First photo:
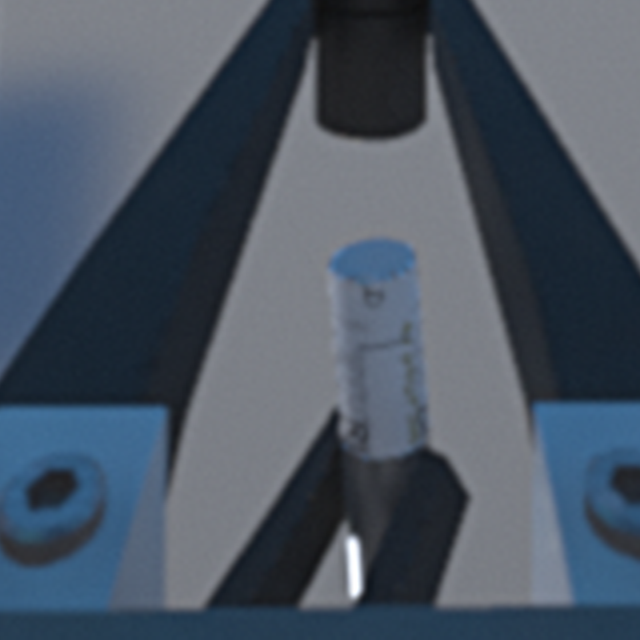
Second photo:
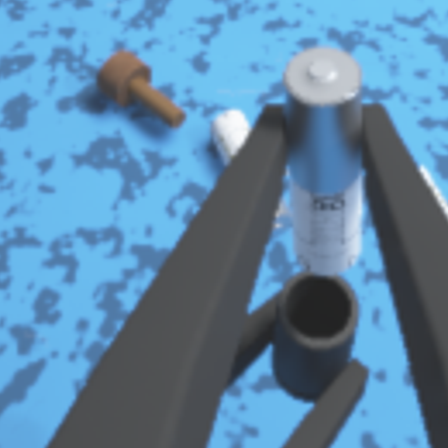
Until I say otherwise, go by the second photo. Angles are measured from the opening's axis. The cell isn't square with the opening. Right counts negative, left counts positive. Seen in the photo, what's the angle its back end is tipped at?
6°
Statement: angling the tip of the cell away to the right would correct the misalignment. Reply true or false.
false
